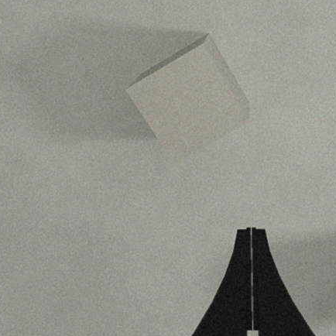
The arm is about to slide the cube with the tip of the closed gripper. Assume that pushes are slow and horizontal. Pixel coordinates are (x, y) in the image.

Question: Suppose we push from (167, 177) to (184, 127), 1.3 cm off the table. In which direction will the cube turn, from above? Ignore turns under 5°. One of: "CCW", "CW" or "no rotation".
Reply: no rotation
